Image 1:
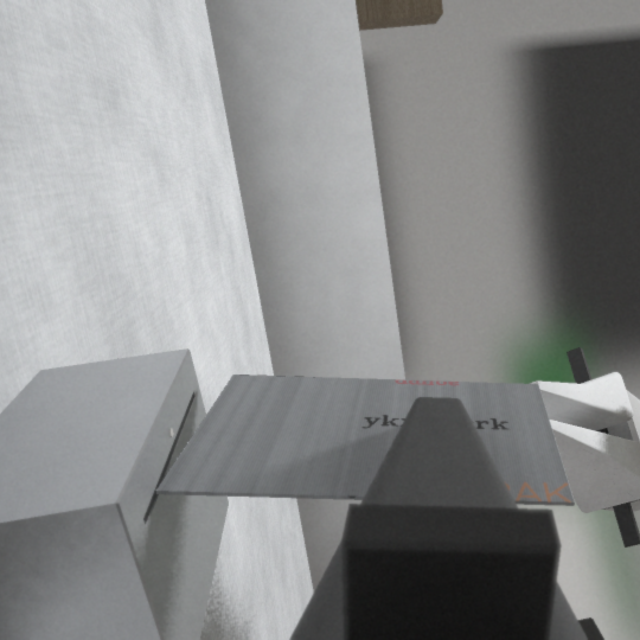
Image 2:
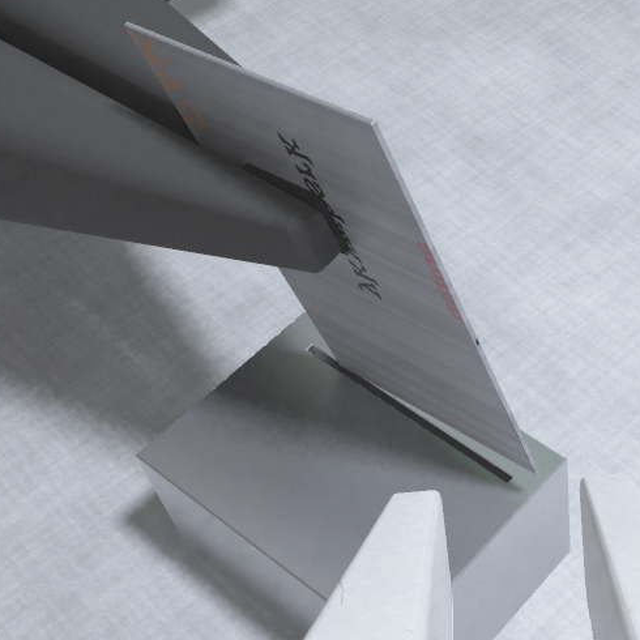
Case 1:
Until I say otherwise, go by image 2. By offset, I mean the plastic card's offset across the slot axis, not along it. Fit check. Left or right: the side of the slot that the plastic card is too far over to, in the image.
Right
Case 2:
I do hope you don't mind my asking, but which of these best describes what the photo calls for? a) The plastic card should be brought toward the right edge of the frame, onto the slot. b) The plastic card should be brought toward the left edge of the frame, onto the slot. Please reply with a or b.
b
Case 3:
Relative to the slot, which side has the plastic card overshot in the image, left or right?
Right
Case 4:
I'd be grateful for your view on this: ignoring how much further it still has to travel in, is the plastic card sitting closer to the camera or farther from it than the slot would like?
closer
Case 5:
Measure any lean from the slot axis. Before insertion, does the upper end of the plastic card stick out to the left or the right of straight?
left
